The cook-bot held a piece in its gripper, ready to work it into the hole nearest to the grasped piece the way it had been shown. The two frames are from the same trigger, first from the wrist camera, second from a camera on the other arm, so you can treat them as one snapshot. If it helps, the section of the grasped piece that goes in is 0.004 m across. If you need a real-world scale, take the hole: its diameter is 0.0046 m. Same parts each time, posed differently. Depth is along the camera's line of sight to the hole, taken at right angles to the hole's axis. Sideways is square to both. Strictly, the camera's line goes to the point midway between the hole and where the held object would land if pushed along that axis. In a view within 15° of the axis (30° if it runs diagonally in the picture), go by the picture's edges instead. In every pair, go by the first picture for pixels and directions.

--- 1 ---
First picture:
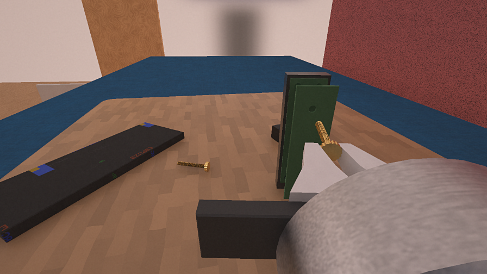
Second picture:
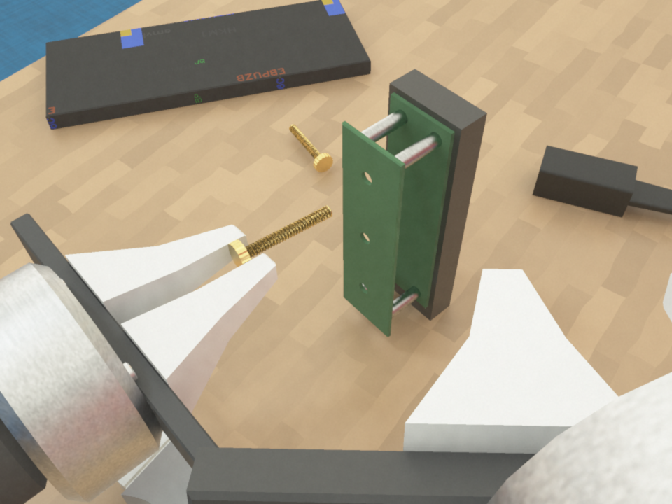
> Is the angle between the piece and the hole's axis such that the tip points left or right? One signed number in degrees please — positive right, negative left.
+6.9

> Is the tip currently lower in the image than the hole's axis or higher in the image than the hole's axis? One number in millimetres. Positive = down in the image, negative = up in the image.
+3.7

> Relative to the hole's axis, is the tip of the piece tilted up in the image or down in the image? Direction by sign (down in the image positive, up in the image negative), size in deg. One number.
-0.4

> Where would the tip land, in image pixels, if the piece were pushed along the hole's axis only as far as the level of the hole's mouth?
x=311, y=114

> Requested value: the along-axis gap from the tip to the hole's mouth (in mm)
15.3 mm

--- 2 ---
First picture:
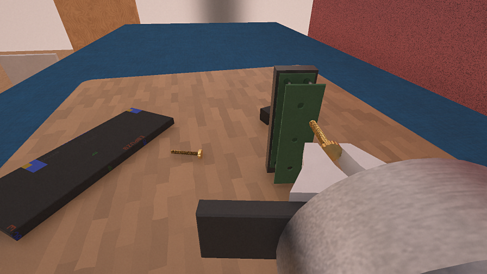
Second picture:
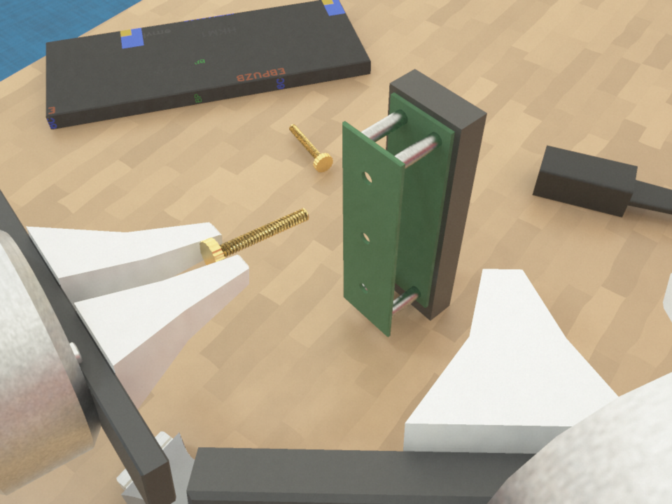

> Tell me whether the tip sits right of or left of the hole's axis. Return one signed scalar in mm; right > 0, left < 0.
+0.6

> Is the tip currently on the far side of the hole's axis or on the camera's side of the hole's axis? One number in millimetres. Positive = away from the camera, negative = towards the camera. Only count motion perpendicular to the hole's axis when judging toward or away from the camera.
-1.0

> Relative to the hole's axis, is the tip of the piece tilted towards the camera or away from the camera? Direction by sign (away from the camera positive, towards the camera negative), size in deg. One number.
+7.9

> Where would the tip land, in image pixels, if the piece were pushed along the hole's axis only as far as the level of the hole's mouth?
x=301, y=104

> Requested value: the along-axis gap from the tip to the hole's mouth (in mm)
24.2 mm

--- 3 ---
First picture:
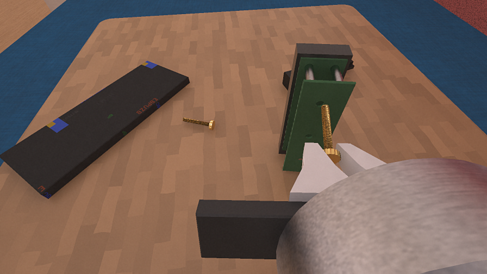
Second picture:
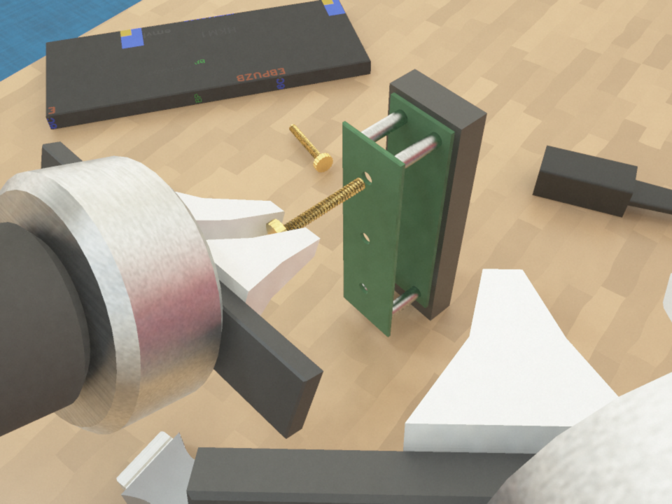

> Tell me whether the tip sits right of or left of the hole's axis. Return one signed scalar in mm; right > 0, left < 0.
+2.3

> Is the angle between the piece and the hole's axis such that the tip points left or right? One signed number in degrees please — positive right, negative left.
+4.3

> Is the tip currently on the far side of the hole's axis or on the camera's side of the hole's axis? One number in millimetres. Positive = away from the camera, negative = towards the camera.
-1.0

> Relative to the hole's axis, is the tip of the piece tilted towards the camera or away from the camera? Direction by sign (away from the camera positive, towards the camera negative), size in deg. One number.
-2.6

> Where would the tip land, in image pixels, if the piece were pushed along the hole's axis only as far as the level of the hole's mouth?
x=324, y=102

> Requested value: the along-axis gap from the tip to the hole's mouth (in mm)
3.7 mm
